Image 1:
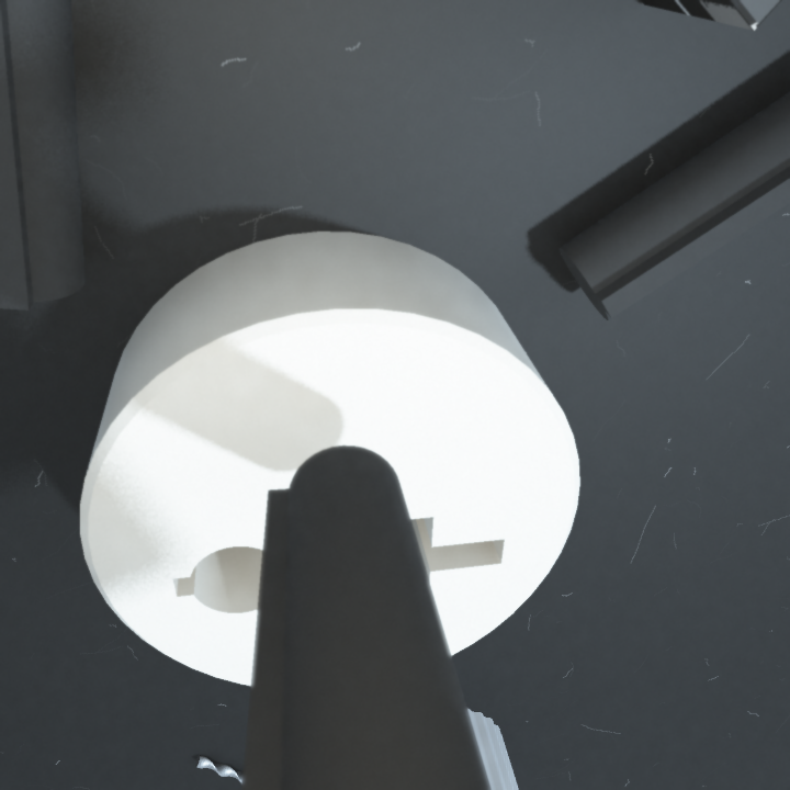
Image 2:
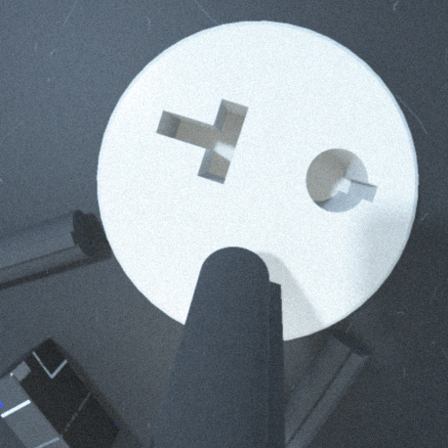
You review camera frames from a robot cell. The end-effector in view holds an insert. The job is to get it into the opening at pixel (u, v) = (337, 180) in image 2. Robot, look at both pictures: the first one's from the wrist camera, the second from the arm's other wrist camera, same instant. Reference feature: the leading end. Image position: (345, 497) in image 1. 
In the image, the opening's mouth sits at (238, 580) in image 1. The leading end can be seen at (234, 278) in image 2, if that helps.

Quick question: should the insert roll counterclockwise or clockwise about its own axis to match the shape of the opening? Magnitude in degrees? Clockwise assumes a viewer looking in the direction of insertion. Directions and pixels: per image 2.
0°
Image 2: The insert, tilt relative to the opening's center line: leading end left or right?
Right
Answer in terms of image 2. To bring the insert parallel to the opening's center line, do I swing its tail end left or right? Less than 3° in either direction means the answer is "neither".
neither
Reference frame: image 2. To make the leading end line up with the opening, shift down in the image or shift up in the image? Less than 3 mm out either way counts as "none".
Up
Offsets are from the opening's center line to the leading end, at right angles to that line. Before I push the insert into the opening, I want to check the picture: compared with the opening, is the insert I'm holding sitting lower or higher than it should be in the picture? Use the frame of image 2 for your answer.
lower
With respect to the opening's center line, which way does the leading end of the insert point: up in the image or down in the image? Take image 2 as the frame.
Up
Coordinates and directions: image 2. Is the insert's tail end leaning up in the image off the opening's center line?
No
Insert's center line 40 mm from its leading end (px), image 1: (370, 692)
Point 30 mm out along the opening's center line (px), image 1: (236, 735)
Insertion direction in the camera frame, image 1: [-0.16, -0.53, 0.83]
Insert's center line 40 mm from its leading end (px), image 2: (216, 397)
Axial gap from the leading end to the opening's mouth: 14.4 mm
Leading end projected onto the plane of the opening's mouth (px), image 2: (236, 264)
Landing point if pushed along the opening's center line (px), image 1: (335, 439)
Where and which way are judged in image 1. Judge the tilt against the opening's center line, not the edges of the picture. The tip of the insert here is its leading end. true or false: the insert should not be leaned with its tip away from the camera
true
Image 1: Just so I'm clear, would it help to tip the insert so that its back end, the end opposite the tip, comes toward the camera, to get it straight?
No
